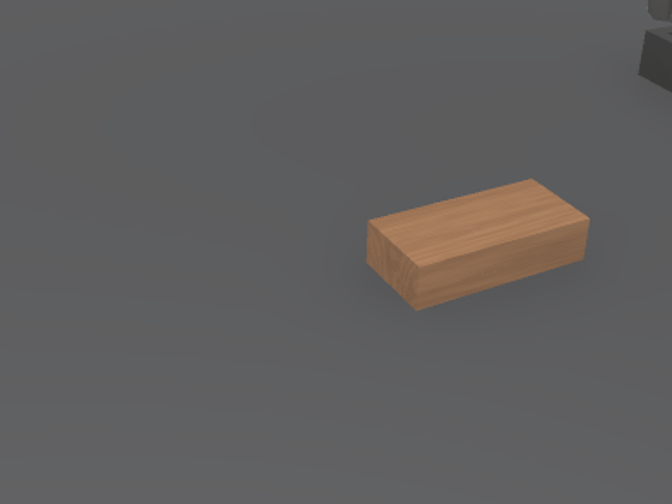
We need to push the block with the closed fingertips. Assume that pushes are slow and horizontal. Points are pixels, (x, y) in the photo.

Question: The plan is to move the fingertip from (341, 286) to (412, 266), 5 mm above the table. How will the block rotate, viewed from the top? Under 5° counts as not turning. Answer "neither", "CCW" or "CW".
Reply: neither

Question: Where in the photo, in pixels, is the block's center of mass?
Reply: (478, 240)

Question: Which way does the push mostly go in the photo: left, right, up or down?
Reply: right
